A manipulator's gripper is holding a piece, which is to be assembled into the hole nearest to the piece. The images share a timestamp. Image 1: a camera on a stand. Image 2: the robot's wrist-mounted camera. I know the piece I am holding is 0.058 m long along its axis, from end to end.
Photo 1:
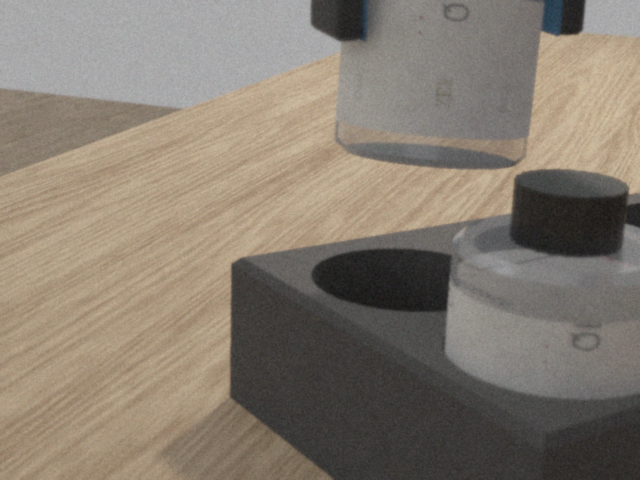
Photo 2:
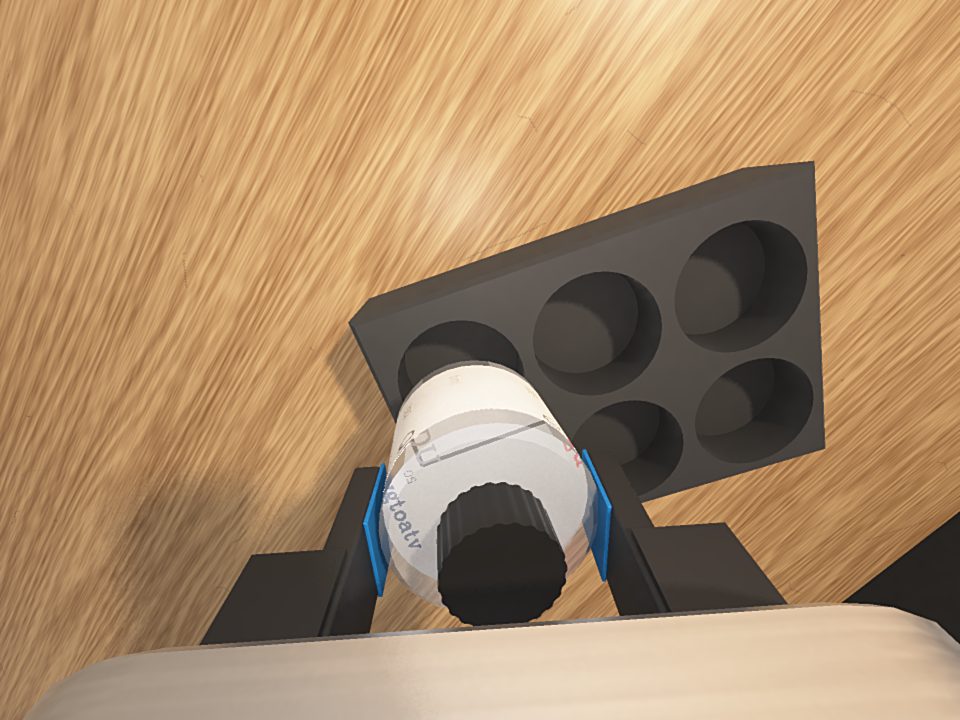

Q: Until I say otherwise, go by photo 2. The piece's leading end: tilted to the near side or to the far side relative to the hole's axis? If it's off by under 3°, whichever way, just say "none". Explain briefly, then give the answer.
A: If it were straight, the piece would be seen about 31° from end-on
It's seen about 26° from end-on
Its tail end leans 31 - 26 = 5° to the near side, so its leading end points to the far side
Answer: Far side

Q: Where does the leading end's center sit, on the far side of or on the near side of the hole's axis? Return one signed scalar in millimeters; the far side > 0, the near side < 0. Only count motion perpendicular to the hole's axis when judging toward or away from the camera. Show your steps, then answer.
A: Photo 2: leading end at (472, 430), hole at (461, 381)
Photo 1: leading end at (428, 155), hole at (406, 277)
Let g be the gap along the axis, d the offset away from photo 2's camera, and s the offset to the right in photo 2
s ≈ 2.9 mm
In photo 2 it looks 14.6 mm out along the axis: 0.41 g + 0.91 d - 0.02 s = 14.6
In photo 1 it looks 28.7 mm out along the axis: 0.94 g - 0.31 d + 0.11 s = 28.7
Solving: g = 30.9 mm, d = 2.2 mm
Answer: +2.2

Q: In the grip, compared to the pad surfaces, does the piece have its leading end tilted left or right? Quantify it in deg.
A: Left, 5°
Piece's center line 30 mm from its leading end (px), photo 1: (441, 24)
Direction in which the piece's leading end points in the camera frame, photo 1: [-0.08, 0.98, 0.21]
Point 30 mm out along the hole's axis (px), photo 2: (462, 422)
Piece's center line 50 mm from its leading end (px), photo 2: (496, 547)
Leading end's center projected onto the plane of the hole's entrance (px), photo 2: (469, 387)
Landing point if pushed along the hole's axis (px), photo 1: (420, 280)
